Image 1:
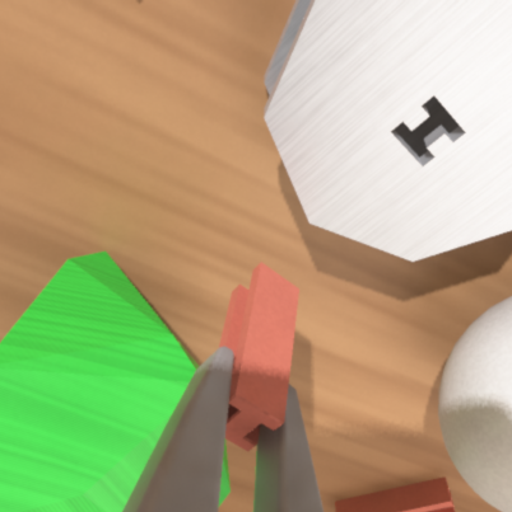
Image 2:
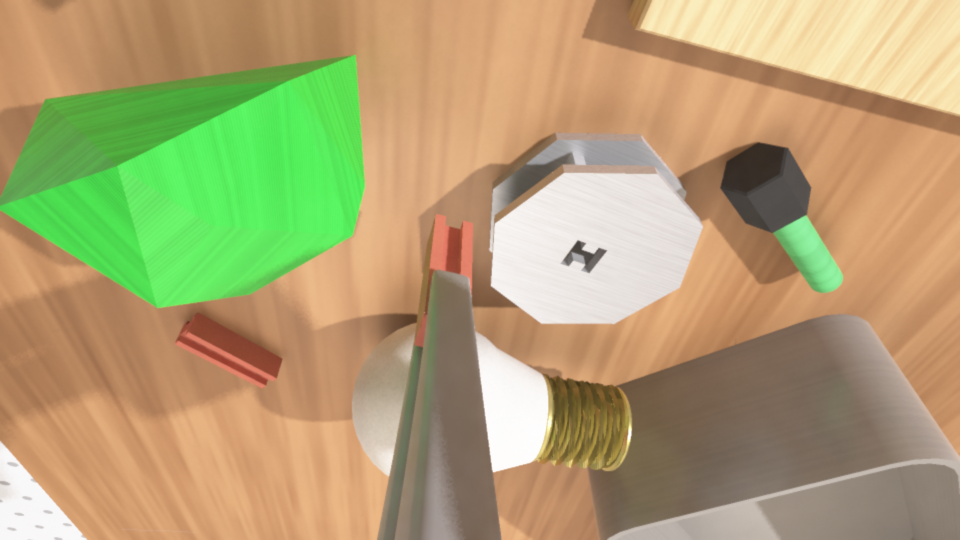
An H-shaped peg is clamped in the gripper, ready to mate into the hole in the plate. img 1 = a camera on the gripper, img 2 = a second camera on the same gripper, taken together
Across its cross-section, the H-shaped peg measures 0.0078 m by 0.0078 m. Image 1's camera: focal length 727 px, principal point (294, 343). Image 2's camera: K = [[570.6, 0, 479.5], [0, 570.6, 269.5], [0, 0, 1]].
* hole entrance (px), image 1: (428, 132)
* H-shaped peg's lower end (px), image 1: (265, 289)
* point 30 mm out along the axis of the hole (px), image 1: (470, 244)
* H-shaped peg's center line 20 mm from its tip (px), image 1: (251, 372)
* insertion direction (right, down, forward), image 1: [-0.03, -0.66, 0.75]
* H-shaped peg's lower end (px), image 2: (449, 233)
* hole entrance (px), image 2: (583, 257)
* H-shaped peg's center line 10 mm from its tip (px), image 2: (447, 262)
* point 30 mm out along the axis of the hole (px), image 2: (606, 359)
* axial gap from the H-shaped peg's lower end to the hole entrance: 7.7 mm
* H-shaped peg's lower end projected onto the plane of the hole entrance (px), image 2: (450, 210)
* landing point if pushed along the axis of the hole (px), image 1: (265, 261)
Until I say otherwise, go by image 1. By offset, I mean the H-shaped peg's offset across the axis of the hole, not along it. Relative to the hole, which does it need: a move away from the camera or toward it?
toward
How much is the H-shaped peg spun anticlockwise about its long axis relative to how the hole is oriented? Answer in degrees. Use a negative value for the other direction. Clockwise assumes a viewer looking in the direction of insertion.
7
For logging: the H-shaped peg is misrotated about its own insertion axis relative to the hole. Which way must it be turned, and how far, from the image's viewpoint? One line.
clockwise 7 degrees
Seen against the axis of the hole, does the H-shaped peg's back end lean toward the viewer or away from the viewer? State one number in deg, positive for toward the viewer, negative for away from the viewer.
2
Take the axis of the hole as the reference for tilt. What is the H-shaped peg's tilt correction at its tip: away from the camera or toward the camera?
The tip needs 2° toward the camera.
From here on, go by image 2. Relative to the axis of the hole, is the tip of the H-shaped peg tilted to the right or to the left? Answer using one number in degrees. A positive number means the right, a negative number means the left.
0
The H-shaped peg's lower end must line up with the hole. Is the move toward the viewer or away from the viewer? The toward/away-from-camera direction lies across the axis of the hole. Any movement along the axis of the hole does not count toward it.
away
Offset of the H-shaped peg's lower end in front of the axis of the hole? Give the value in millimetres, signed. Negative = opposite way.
18.0
